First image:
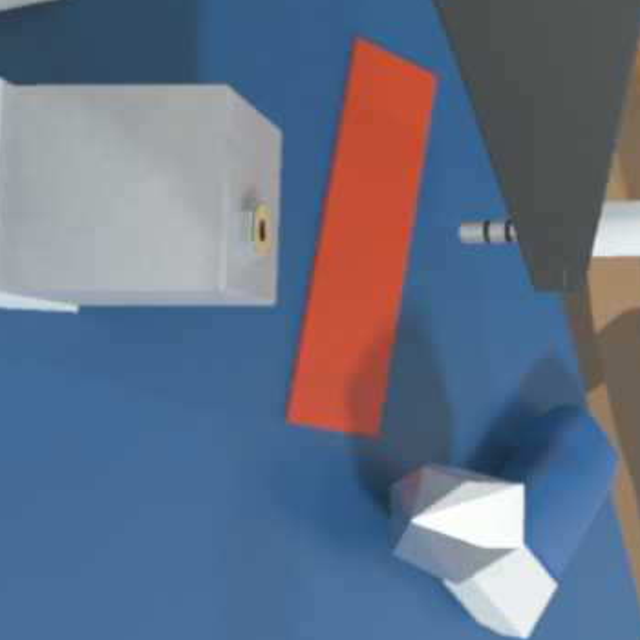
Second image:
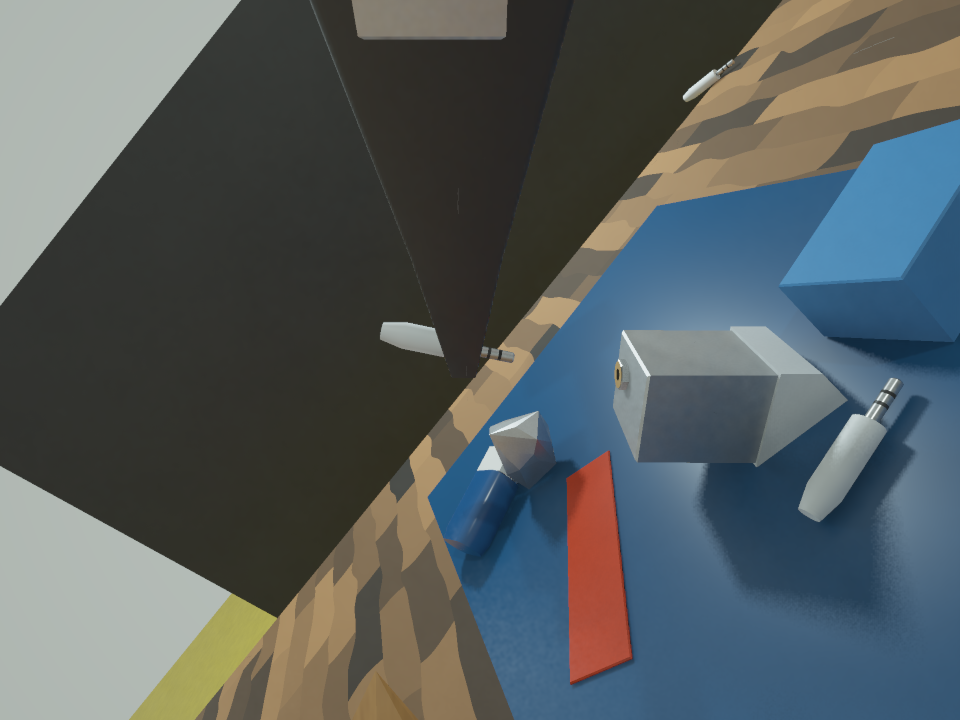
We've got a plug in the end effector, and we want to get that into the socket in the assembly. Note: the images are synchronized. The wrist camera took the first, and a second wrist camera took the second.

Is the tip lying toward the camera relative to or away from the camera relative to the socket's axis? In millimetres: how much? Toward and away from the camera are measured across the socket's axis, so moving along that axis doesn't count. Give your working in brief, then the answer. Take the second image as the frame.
The second image: tip at [513, 358], socket at [617, 374]
The first image: tip at [461, 232], socket at [262, 230]
Let g be the gap along the axis, d the offset away from the second image's camera, and s the offset downward in the second image
s ≈ -5.3 mm
In the second image it looks 32.3 mm out along the axis: 0.97 g + 0.24 d = 32.3
In the first image it looks 0.3 mm across the axis (down is positive): 0.95 d - 0.31 s = 0.3
Solving: g = 33.6 mm, d = -1.4 mm
So: 1.4 mm toward
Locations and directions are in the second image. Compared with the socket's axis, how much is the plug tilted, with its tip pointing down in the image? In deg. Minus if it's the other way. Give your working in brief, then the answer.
Tip at [513, 358]
30 mm back along its center line: [421, 339]
If it were straight, that would be at [419, 358]
The difference has a component of 18.7 px up in the image
At about 3.16 px/mm, that's 18.7 / 3.16 = 5.9 mm
Its back end leans asin(5.9 / 30) = 11° that way, so its tip points down in the image
So: 11
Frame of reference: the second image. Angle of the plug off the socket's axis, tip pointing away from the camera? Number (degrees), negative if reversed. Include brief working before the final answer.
If it were straight, the plug would be seen about 87° from end-on
It's seen about 82° from end-on
Its back end leans 87 - 82 = 5° toward the camera, so its tip points away from the camera
So: 5
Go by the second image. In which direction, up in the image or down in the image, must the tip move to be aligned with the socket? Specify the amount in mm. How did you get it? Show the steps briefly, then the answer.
Tip at [513, 358], socket at [617, 374]
Gap along the axis ≈ 33.6 mm
Pushed straight in, it lands at [618, 358]
Its miss has a component of 16.5 px up in the image
Scale that way ≈ 3.12 px/mm
Offset = 16.5 / 3.12 = 5.3 mm
So: 5.3 mm down
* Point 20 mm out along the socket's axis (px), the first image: [383, 230]
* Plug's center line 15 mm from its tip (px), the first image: [551, 230]
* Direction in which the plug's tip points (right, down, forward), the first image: [-0.98, 0.02, 0.22]
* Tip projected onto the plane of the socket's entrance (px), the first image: [252, 232]
